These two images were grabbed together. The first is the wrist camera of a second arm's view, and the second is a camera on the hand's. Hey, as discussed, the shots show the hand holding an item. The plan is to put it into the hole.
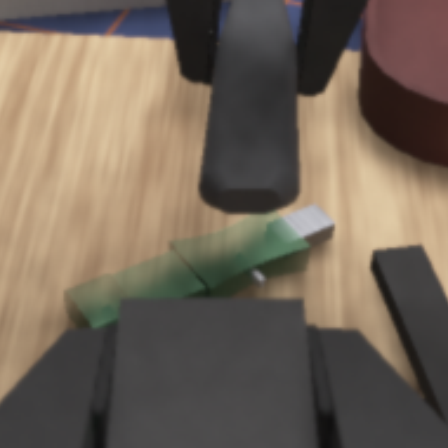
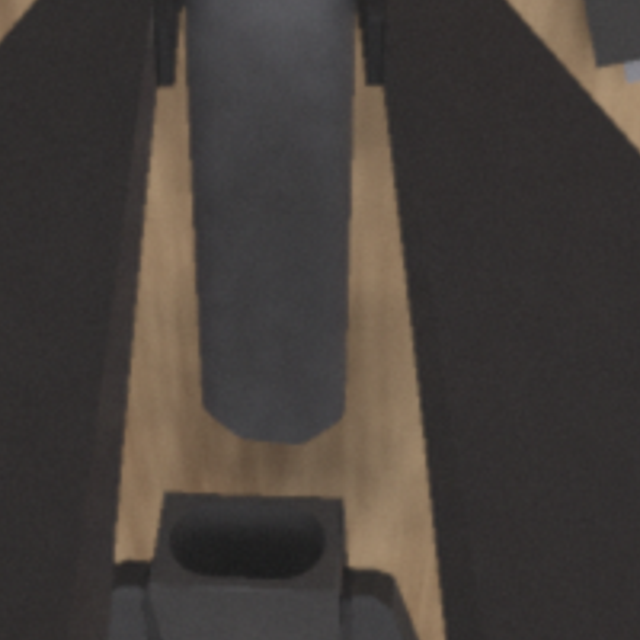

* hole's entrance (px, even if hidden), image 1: (212, 339)
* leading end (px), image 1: (248, 201)
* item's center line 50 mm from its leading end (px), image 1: (255, 69)
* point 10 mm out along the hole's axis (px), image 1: (212, 288)
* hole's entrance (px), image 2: (247, 540)
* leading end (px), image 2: (273, 428)
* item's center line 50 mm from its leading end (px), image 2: (269, 46)
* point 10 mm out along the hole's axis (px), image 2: (240, 496)
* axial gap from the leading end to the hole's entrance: 27.2 mm
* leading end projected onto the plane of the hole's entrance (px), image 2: (289, 556)
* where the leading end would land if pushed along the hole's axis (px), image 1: (254, 327)
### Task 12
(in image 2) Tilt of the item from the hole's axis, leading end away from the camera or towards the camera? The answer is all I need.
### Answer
towards
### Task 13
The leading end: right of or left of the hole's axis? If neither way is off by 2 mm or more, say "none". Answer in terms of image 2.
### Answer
right
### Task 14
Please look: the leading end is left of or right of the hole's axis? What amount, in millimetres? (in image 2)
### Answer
right, 4.8 mm
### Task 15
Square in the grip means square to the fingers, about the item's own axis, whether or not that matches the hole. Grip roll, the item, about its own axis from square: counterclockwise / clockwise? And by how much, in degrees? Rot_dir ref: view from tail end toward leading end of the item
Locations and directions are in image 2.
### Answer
clockwise, 9°
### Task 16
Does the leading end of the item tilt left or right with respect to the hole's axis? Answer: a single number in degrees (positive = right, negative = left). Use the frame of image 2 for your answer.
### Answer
-4
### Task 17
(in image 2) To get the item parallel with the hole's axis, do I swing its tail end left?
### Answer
yes
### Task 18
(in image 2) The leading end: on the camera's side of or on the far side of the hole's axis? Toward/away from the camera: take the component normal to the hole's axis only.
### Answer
camera's side
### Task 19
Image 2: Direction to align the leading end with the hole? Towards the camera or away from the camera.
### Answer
away
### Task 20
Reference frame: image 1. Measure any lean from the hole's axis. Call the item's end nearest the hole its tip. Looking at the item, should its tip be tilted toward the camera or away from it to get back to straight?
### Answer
away
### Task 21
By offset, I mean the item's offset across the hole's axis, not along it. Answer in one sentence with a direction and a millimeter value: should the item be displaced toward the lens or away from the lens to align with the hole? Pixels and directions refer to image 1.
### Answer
It should be displaced 2.0 mm away from the lens.
